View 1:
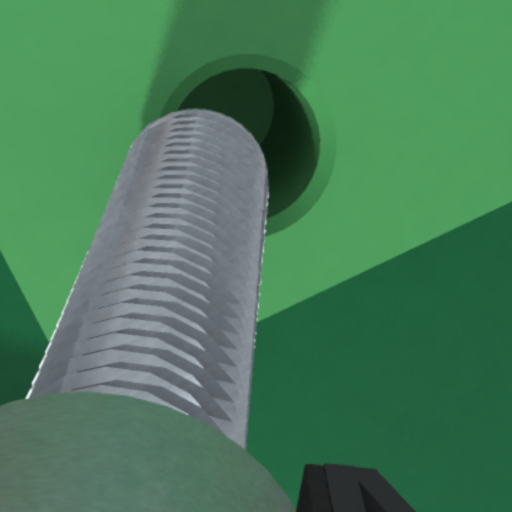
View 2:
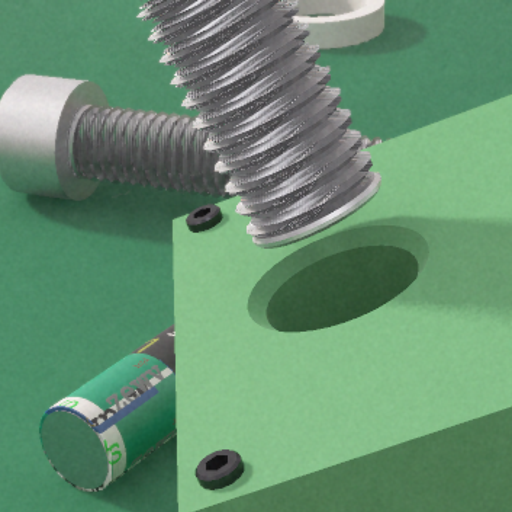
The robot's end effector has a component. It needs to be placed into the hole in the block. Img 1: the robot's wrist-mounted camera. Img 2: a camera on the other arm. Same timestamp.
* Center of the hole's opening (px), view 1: [245, 148]
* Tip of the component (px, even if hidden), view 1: [196, 177]
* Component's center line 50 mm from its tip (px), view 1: [159, 331]
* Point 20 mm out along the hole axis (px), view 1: [258, 167]
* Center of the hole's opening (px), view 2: [336, 276]
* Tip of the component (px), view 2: [318, 214]
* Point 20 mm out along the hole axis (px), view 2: [286, 146]
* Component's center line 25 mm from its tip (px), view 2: [236, 48]
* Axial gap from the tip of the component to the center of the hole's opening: 5.9 mm
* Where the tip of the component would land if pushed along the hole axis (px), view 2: [332, 251]
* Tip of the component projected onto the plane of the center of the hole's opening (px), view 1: [194, 171]
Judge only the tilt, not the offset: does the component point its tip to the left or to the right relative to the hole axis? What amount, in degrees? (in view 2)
Right, 5 deg
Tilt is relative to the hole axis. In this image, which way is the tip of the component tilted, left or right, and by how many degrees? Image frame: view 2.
Right, 5 degrees
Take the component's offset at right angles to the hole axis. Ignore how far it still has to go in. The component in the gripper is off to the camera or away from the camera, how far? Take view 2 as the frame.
Away from the camera, 7.6 mm.
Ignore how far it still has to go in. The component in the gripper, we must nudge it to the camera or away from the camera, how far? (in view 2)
To the camera, 7.6 mm.
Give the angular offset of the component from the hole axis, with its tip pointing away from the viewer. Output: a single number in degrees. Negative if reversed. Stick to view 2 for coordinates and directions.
-11
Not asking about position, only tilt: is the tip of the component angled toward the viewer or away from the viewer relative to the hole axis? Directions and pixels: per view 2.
Toward
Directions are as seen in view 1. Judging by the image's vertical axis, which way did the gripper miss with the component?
Down
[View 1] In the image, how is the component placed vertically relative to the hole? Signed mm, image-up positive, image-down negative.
-3.2 mm
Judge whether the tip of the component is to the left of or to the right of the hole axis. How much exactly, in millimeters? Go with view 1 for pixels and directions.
Left, 6.9 mm
